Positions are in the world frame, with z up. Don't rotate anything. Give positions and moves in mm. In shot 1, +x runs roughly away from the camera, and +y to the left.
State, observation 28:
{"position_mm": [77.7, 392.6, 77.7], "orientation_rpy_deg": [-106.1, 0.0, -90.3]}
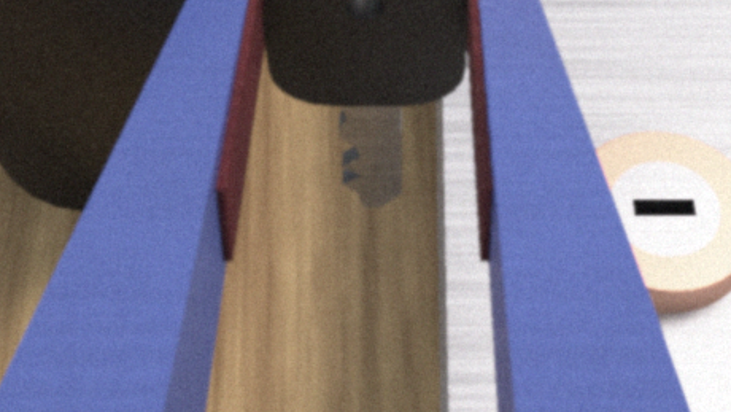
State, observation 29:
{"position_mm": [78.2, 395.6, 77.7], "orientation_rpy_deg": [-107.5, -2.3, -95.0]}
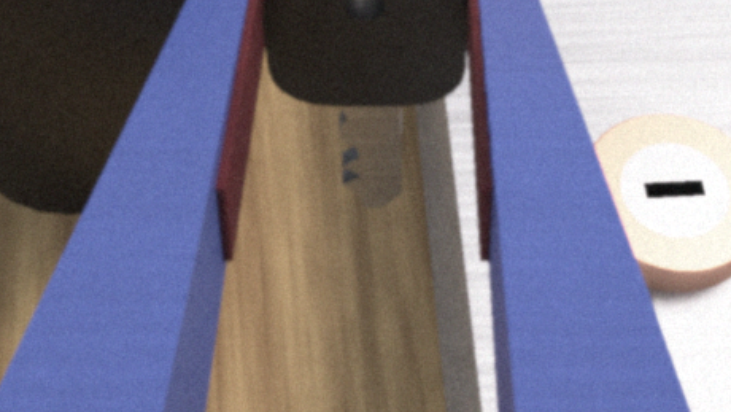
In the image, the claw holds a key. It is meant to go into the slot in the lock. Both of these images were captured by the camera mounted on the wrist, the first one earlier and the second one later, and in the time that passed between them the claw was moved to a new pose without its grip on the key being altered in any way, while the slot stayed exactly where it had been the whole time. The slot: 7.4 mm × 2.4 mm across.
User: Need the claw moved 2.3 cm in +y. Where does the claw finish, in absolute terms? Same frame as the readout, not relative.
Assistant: [78.2, 418.6, 77.7]
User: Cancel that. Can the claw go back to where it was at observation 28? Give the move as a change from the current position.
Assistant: [-0.5, -3.0, 0.0]
